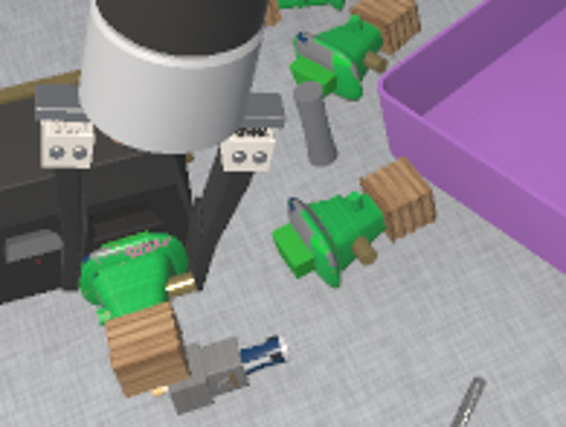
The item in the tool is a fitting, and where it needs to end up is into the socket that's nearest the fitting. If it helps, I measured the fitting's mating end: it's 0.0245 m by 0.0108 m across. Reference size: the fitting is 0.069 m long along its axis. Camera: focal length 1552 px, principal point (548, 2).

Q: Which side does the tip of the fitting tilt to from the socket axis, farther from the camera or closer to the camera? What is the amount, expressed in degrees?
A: Farther, 1°
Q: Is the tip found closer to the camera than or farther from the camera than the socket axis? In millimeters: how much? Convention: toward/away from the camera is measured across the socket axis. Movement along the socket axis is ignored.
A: 0 mm
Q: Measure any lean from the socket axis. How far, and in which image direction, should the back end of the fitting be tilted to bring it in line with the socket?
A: 3° to the left
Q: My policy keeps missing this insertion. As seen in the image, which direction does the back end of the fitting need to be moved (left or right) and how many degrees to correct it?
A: Left, 3 degrees
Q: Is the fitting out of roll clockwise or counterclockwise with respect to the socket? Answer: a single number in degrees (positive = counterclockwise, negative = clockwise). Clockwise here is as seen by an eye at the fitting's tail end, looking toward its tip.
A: 1
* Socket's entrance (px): (123, 220)
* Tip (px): (128, 245)
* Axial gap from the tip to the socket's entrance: 15 mm
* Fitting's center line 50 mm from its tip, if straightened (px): (138, 338)
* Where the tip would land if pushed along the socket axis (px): (125, 220)
